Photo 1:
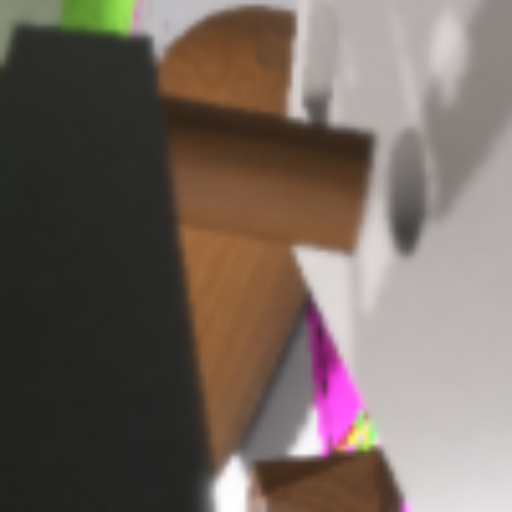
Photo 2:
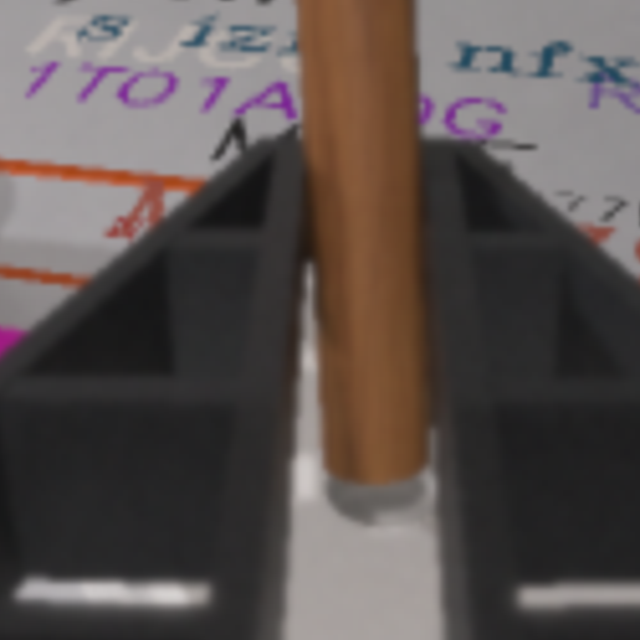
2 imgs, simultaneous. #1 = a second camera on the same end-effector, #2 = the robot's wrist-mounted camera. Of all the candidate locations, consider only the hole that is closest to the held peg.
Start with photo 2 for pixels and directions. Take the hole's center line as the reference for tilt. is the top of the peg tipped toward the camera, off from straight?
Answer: no
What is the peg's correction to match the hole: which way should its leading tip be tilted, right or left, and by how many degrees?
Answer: Left, 3 degrees
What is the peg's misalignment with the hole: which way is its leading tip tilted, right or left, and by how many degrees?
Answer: Right, 3 degrees
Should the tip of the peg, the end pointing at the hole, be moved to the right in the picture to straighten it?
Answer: No
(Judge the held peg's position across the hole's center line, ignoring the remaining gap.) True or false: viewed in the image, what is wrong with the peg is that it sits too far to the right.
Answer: False
